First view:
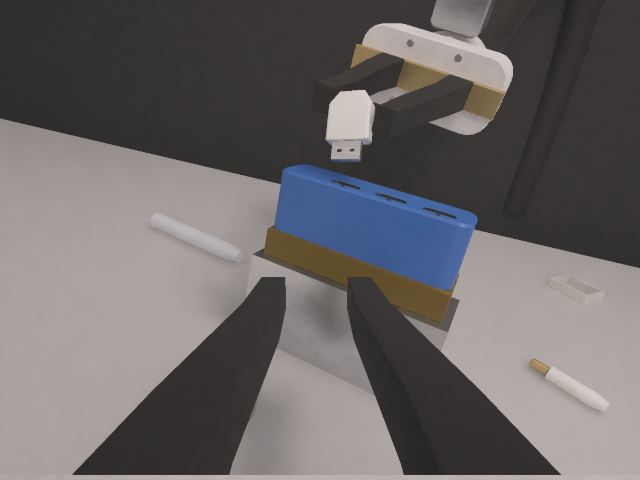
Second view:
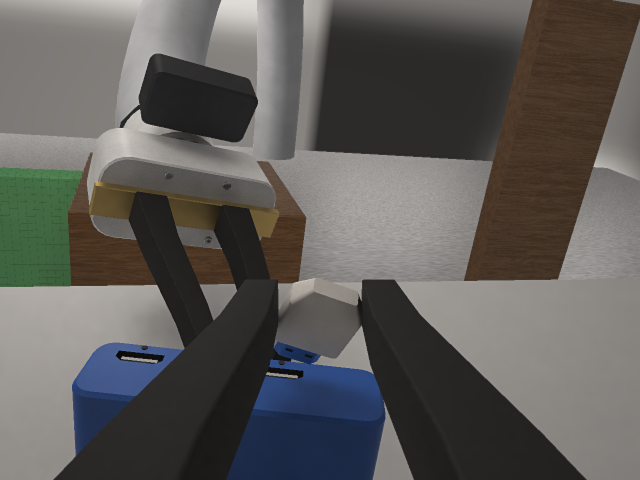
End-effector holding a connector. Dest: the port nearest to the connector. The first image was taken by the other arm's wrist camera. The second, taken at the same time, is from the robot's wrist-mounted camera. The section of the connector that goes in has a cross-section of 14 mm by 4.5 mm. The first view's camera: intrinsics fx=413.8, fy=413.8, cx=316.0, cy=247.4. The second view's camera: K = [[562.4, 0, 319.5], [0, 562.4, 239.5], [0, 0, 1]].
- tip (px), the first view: [346, 160]
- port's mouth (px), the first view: [346, 184]
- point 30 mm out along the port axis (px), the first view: [361, 118]
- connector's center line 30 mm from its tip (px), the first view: [352, 99]
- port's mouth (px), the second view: [280, 373]
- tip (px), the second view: [295, 353]
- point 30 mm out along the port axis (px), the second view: [290, 288]
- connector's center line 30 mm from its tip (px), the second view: [332, 297]
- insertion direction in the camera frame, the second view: [-0.12, 0.92, 0.37]
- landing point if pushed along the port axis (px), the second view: [291, 380]
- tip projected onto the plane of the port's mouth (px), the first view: [341, 181]
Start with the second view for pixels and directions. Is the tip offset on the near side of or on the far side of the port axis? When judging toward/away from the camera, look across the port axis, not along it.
near side
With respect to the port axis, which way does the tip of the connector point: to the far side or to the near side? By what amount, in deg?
far side, 24°
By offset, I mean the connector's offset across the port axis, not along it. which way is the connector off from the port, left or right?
right
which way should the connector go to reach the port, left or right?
left
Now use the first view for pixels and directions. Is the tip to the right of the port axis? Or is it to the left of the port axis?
left
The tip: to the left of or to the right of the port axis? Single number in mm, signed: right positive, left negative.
-2
